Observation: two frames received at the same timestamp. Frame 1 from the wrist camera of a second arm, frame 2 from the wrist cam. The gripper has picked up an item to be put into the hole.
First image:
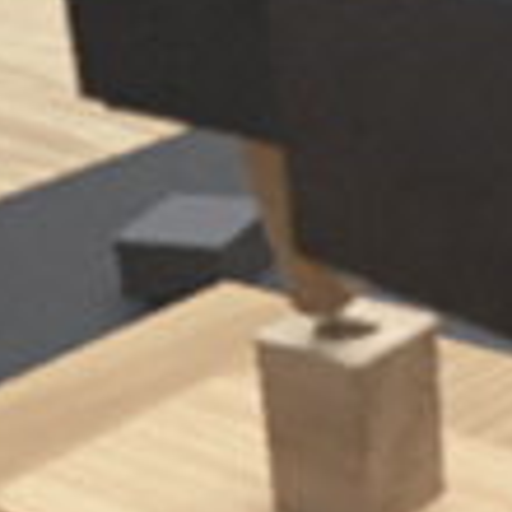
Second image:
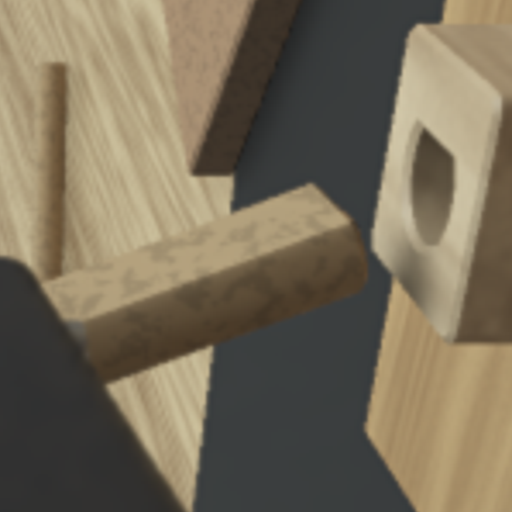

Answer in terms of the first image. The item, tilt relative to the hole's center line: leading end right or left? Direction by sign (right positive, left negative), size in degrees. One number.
9
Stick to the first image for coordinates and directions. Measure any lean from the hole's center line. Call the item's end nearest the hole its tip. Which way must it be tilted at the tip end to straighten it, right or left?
left
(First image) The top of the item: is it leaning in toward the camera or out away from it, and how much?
In toward the camera, 19 degrees
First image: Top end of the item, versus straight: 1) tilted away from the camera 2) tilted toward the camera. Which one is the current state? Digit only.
2
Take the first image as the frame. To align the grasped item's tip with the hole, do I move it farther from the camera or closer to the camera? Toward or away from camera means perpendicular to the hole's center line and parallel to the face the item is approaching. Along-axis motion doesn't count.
Farther
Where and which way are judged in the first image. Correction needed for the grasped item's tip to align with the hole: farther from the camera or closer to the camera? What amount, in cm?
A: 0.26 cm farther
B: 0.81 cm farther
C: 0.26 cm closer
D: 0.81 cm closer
A
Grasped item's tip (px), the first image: [325, 297]
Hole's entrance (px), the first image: [346, 325]
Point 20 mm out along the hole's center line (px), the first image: [332, 162]
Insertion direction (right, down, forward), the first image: [0.01, 0.88, 0.48]
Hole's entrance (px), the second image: [427, 180]
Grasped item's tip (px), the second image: [343, 231]
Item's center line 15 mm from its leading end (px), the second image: [122, 312]
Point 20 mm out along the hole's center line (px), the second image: [114, 180]
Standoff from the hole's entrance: 0.49 cm
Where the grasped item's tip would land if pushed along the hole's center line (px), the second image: [418, 231]
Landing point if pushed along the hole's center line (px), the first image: [328, 335]
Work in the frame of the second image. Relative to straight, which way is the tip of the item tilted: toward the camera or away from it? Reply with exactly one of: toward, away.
toward
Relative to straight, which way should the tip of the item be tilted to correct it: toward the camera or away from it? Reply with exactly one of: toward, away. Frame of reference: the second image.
away
